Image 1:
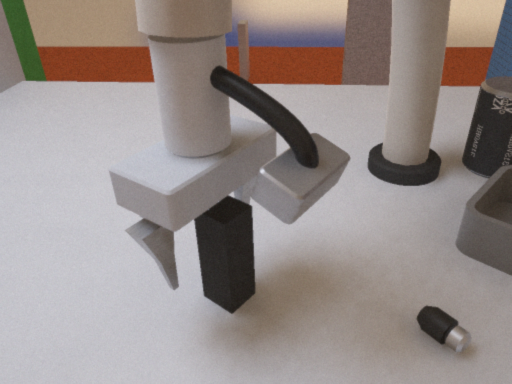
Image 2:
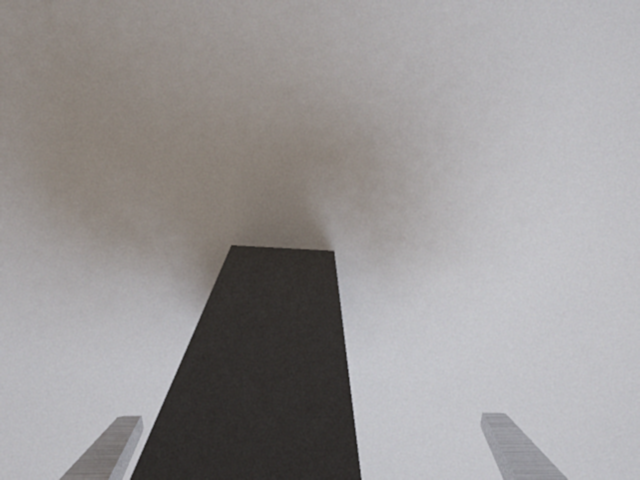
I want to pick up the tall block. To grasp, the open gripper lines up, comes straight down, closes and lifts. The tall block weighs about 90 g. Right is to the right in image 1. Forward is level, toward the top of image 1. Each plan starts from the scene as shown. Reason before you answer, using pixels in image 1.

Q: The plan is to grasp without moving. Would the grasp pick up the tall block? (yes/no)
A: Open fingertips: (177, 286) and (240, 233)
Their height above the table: 46 mm
Way in: clear.
The fingers overlap it by 48 mm from their tips.
Width at the pads: 33 mm
Once gripped, the pads press on it about 5° from head-on.
Weight: about 90 g
Center of mass: (226, 253), 9 mm horizontally from the middle of where it's gripped
The pads can hold that.
Answer: yes

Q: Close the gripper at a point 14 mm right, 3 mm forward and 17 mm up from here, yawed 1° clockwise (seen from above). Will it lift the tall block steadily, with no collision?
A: Open fingertips: (192, 265) and (255, 215)
Their height above the table: 63 mm
Way in: clear.
The fingers overlap it by 31 mm from their tips.
Width at the pads: 31 mm
Once gripped, the pads press on it head-on.
Weight: about 90 g
Center of mass: (226, 253), 2 mm horizontally from the middle of where it's gripped
The pads can hold that.
Answer: Yes

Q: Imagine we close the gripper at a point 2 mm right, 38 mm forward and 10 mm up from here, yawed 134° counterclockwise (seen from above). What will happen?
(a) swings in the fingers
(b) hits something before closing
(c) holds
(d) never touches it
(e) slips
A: Open fingertips: (171, 225) and (259, 216)
Their height above the table: 56 mm
Way in: clear.
Between the pads: nothing. They close 11 mm to the side of it.
Answer: d

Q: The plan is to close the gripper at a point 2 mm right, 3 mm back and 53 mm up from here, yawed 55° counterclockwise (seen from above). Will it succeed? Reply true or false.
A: Open fingertips: (196, 182) and (220, 238)
Their height above the table: 98 mm
Way in: clear.
Between the pads: nothing. They close 4 mm short of it.
Answer: false

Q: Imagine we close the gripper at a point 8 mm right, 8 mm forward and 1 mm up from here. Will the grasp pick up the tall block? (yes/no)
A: Open fingertips: (188, 278) and (248, 227)
Their height above the table: 47 mm
Way in: clear.
The fingers overlap it by 47 mm from their tips.
Width at the pads: 31 mm
Once gripped, the pads press on it head-on.
Weight: about 90 g
Center of mass: (226, 253), 7 mm horizontally from the middle of where it's gripped
The pads can hold that.
Answer: yes

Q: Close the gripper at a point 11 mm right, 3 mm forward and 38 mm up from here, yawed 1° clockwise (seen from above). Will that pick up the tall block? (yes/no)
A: Open fingertips: (185, 244) and (251, 196)
Their height above the table: 84 mm
Way in: clear.
The fingers overlap it by 11 mm from their tips.
Width at the pads: 31 mm
Once gripped, the pads press on it head-on.
Weight: about 90 g
Center of mass: (226, 253), 2 mm horizontally from the middle of where it's gripped
The pads can hold that.
Answer: yes

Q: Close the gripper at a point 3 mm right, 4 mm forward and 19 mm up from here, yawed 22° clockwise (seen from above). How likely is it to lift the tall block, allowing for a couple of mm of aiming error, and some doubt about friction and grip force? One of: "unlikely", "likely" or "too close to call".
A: Open fingertips: (167, 254) and (254, 220)
Their height above the table: 65 mm
Way in: clear.
The fingers overlap it by 29 mm from their tips.
Width at the pads: 36 mm
Once gripped, the pads press on it about 10° from head-on.
Weight: about 90 g
Center of mass: (226, 253), 6 mm horizontally from the middle of where it's gripped
The pads can hold that.
Answer: likely

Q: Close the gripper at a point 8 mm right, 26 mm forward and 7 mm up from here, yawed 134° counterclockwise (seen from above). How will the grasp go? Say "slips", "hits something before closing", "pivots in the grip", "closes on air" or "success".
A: Open fingertips: (176, 236) and (266, 227)
Their height above the table: 53 mm
Way in: clear.
The fingers overlap it by 41 mm from their tips.
They meet a corner or a slope.
That's too steep for friction to hold.
Answer: slips
